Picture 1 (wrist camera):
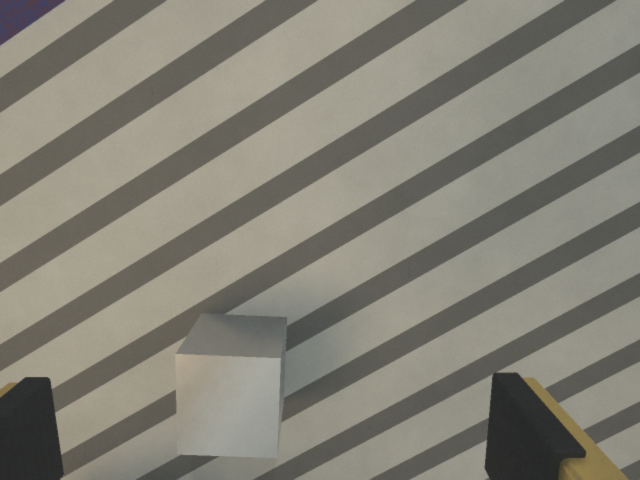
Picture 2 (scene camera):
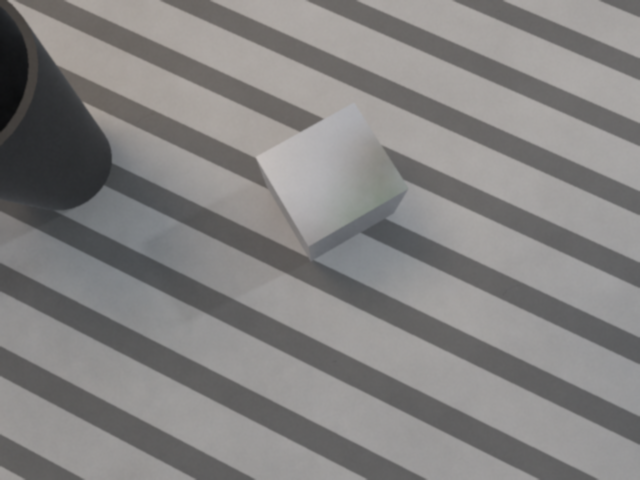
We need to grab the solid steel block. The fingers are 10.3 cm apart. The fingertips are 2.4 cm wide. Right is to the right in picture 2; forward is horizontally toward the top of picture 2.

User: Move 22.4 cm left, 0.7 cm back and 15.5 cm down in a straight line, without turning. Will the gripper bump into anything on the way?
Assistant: Yes
